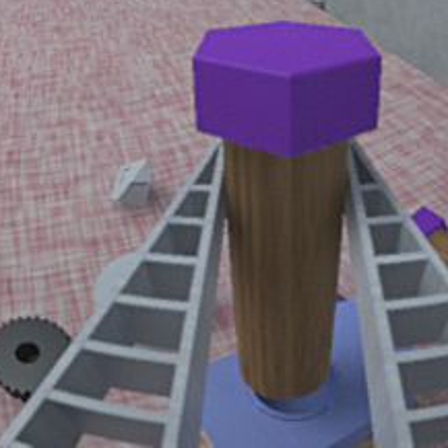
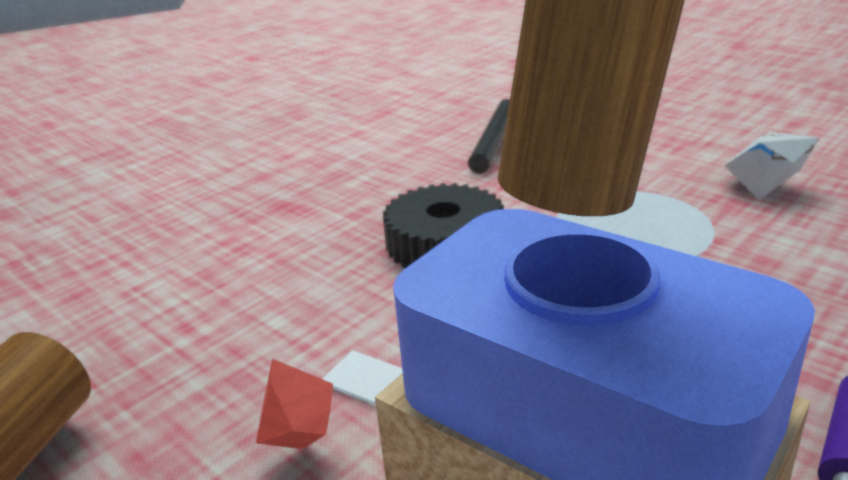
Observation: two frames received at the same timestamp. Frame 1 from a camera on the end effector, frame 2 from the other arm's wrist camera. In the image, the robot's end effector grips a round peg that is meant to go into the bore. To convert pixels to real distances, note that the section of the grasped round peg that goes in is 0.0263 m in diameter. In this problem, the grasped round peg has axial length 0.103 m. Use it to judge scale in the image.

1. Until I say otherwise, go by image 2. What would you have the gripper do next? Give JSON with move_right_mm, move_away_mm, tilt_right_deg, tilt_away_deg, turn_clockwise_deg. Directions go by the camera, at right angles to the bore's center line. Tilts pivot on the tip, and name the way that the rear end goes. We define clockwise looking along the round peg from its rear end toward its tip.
{"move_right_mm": 3.7, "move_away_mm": -1.3, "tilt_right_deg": -9, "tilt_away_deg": -5, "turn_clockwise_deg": 0}
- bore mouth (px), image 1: (293,379)
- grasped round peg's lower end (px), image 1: (284,366)
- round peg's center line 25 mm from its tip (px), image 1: (284,317)
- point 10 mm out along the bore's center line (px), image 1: (294,368)
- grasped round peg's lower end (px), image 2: (565,187)
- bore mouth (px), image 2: (581,268)
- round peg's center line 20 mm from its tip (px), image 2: (585,85)
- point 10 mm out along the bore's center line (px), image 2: (583,224)
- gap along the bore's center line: 17.4 mm
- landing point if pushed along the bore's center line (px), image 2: (562,263)
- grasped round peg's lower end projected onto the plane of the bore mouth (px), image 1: (284,385)
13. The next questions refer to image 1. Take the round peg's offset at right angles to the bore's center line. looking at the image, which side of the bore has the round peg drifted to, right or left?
left
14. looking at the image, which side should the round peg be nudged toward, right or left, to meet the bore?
right
